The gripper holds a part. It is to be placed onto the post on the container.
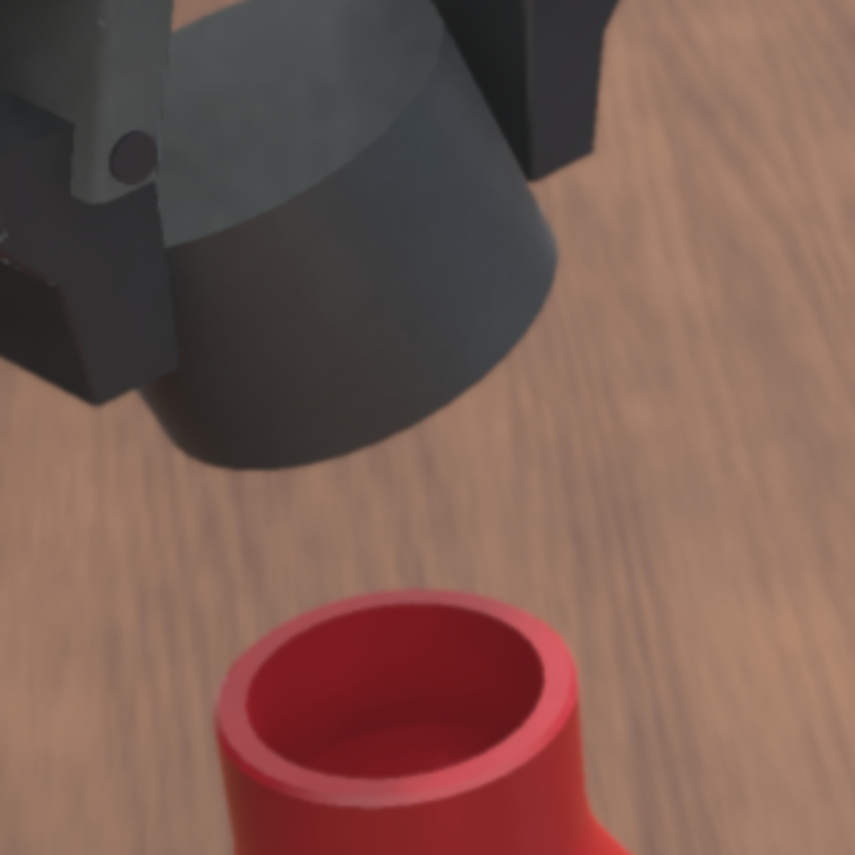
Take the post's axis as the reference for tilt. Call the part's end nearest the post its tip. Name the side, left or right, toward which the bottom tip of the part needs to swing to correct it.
left
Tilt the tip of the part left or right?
Left
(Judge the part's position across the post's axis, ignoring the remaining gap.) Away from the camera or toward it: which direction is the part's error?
Away from the camera.
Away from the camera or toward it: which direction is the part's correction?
Toward the camera.
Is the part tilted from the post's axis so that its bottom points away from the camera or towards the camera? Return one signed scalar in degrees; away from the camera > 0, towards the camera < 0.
+3.0
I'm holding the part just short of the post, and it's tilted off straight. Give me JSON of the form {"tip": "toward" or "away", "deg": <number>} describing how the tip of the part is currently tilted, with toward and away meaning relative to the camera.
{"tip": "away", "deg": 3.0}
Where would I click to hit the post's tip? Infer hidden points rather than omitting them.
(396,687)
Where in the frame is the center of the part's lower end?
(359,325)
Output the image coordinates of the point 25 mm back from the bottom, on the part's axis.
(236,121)
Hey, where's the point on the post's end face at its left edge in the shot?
(219,710)
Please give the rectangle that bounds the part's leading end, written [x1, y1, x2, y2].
[160, 192, 558, 472]
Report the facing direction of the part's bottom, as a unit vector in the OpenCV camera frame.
[0.27, 0.71, 0.64]
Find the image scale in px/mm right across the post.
9.8
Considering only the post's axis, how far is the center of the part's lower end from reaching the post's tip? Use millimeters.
42 mm
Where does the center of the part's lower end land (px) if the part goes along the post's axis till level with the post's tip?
(400,665)
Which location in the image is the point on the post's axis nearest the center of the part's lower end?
(355,345)
